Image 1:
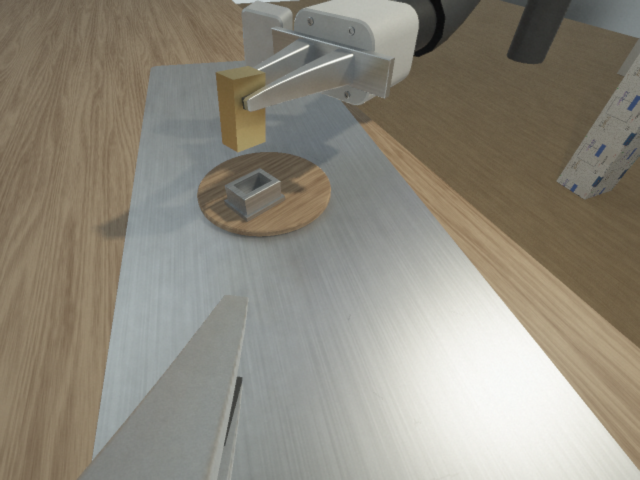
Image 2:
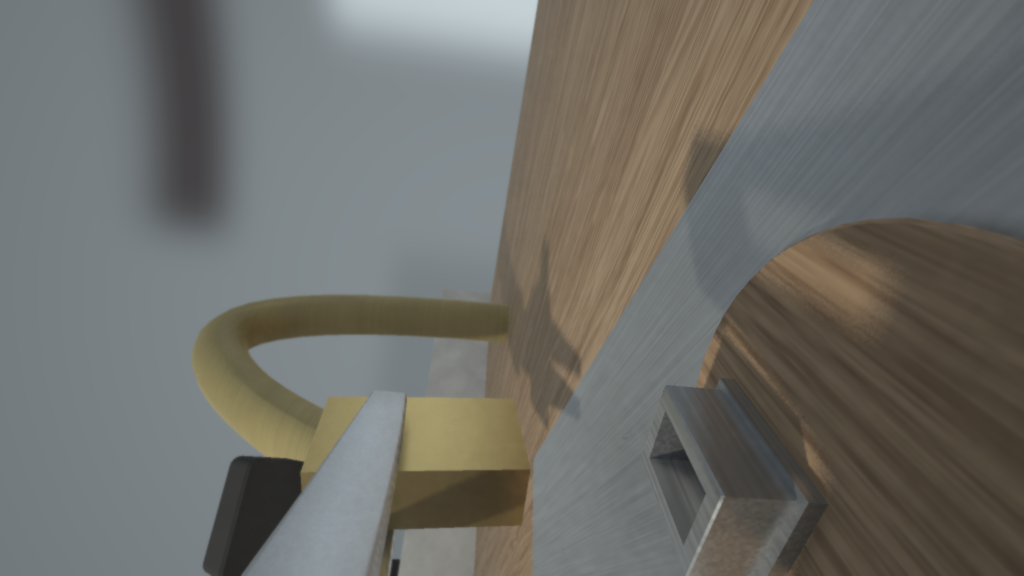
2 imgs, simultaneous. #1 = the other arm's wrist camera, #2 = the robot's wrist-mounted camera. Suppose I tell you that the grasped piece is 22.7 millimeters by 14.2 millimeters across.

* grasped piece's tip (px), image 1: (244,142)
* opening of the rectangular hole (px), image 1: (252,182)
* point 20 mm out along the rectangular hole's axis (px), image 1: (249,157)
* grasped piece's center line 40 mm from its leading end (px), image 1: (241,74)
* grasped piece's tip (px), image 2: (517,457)
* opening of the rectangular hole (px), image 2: (673,473)
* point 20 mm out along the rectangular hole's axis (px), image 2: (582,466)
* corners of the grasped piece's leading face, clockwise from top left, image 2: (513,398), (530,469), (521,525), (507,447)
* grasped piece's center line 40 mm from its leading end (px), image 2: (322,458)
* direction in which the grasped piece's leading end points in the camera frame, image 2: [0.98, 0.05, 0.17]
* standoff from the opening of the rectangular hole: 33.3 mm
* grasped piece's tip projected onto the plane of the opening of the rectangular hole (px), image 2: (665,468)
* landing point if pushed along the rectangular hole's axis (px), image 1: (250,186)
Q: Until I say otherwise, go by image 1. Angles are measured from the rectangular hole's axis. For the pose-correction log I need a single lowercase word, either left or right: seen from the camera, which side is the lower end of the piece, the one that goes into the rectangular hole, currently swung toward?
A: left
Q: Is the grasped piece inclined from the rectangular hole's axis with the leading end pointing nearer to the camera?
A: yes
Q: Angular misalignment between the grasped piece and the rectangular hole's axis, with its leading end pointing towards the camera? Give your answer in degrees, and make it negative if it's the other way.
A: 2
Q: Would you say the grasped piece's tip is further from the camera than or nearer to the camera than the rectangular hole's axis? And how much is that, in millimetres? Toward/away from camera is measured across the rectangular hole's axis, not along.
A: nearer, 3.7 mm
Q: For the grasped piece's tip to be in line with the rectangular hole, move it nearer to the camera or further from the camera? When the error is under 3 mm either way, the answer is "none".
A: further
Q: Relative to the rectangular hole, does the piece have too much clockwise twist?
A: No.
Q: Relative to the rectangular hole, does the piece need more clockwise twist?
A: Yes.
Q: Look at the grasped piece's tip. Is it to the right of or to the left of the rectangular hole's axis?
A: left
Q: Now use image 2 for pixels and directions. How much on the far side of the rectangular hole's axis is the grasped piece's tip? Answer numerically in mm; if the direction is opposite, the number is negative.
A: 4.0
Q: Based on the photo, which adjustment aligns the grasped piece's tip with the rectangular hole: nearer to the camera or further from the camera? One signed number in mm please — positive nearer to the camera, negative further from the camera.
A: 4.0
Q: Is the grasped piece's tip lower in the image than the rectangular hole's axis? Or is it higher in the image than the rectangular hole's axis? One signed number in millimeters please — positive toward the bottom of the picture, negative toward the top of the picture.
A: -1.0
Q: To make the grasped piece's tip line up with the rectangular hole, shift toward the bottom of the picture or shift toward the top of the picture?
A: down
